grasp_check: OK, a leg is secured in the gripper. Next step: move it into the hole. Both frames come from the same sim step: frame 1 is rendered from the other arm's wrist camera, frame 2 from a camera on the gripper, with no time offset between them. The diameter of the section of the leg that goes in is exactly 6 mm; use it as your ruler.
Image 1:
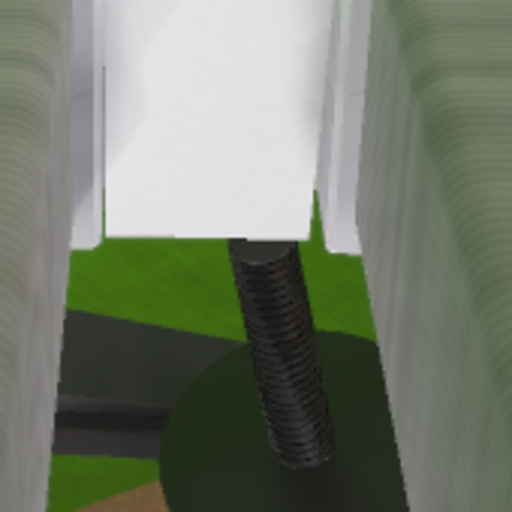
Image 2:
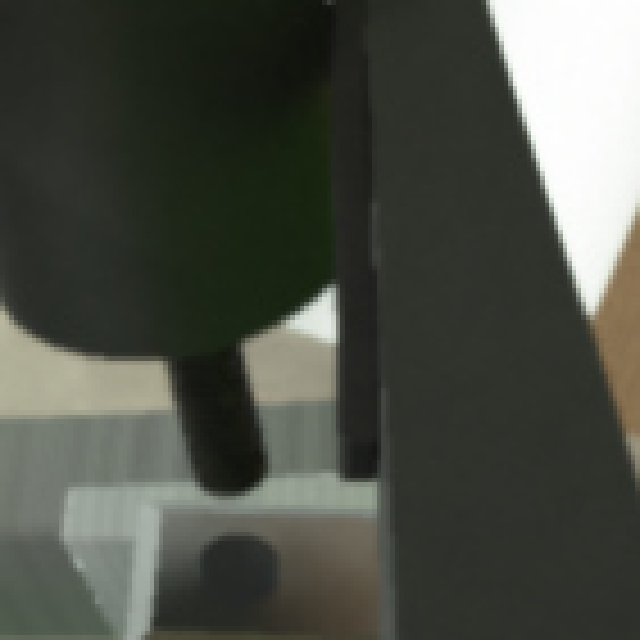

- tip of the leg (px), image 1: (260, 235)
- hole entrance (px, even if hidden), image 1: (207, 168)
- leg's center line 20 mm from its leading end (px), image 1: (296, 411)
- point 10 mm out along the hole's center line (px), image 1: (203, 250)
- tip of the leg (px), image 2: (232, 473)
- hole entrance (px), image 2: (238, 569)
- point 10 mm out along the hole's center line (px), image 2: (235, 505)
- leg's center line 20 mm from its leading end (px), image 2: (185, 279)
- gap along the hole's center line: 7.2 mm
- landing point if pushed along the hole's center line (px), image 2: (234, 520)
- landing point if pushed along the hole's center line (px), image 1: (265, 175)

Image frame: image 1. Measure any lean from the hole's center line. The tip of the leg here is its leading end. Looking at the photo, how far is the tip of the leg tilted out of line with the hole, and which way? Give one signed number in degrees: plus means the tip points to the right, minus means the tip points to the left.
-12°

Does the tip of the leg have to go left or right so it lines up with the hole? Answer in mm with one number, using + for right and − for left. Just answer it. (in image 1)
-4.7

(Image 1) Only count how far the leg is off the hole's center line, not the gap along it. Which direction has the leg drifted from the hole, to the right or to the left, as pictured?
It has drifted to the right.

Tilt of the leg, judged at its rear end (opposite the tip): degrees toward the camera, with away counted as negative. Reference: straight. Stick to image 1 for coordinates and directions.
8°

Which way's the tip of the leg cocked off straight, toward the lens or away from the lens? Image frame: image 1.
Away

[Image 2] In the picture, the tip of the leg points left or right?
right

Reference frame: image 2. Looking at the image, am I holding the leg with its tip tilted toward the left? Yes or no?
No
